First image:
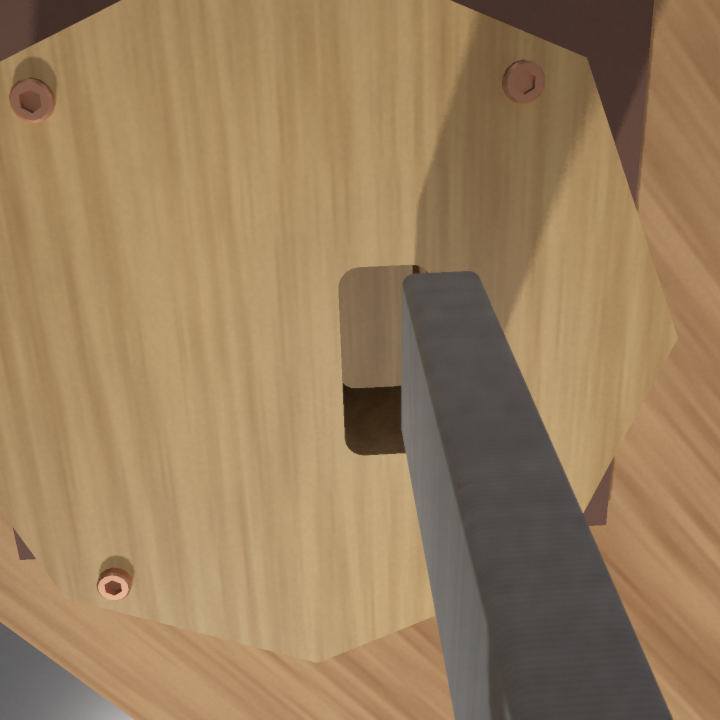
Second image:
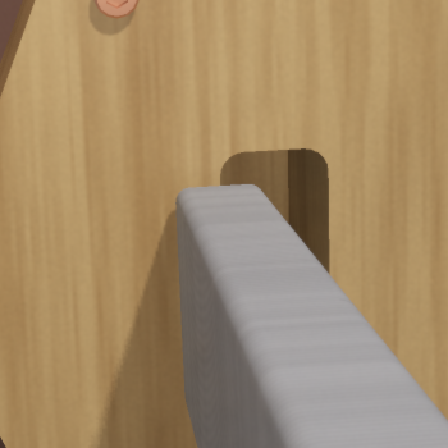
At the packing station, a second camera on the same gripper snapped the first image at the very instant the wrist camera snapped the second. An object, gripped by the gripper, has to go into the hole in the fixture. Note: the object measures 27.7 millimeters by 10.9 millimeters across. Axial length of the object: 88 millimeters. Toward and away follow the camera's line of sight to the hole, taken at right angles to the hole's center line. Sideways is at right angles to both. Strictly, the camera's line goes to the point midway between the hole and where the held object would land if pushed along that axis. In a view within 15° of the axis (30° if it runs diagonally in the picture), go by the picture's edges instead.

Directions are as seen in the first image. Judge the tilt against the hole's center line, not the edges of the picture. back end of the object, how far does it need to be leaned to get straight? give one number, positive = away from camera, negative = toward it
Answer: -8°
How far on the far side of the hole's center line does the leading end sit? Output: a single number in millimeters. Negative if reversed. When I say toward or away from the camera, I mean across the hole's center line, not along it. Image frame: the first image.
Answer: -0.1
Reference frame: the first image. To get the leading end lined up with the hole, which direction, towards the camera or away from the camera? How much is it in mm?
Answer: away, 0.1 mm
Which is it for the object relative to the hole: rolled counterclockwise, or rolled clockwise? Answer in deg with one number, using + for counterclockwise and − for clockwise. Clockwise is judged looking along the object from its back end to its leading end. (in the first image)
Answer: 0
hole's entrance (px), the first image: [387, 364]
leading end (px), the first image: [438, 358]
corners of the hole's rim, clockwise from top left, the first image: [337, 268], [432, 263], [432, 451], [345, 456]
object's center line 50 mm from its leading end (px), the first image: [514, 622]
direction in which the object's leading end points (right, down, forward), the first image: [-0.06, -0.50, 0.86]
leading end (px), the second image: [223, 296]
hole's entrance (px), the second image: [276, 265]
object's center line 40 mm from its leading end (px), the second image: [287, 438]
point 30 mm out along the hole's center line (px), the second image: [333, 390]
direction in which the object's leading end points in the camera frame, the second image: [-0.04, -0.03, 1.00]
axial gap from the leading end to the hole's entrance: 3.6 mm
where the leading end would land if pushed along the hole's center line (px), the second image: [219, 284]
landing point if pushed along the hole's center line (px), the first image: [435, 349]
